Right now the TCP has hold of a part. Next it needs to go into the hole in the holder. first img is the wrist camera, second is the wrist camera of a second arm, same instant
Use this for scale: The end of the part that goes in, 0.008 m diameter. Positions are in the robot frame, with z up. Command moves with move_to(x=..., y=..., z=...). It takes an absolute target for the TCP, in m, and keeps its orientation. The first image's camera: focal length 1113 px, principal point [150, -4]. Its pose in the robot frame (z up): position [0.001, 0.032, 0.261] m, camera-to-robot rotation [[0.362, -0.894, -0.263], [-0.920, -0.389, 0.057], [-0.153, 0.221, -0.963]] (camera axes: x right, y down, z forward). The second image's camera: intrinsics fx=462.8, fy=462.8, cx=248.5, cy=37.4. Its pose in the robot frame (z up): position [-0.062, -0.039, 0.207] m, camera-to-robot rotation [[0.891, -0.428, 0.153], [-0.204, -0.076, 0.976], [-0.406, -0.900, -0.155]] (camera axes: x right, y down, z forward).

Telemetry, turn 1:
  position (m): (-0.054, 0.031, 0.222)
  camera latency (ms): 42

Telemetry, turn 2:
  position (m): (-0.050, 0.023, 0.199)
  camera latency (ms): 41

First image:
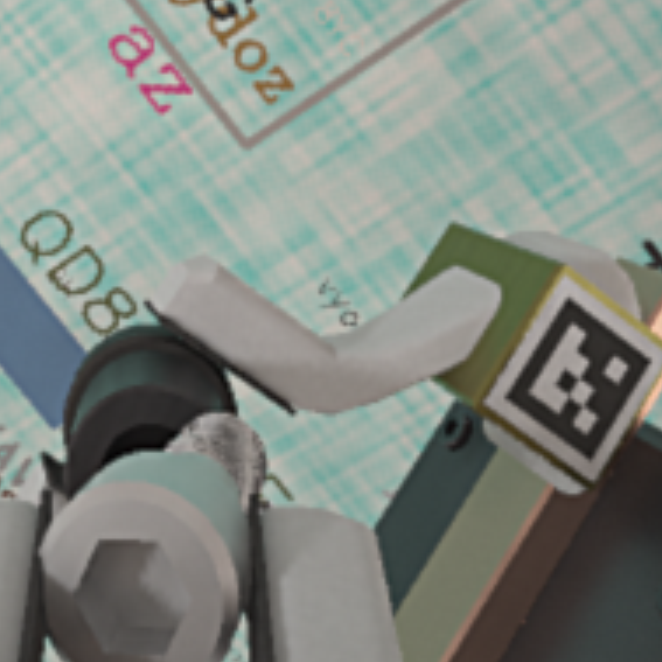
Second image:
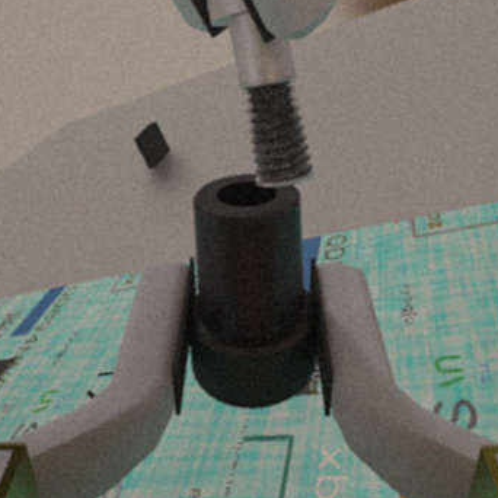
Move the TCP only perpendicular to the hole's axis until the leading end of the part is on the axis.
move_to(x=-0.054, y=0.028, z=0.201)
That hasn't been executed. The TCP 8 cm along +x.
move_to(x=0.030, y=0.023, z=0.199)
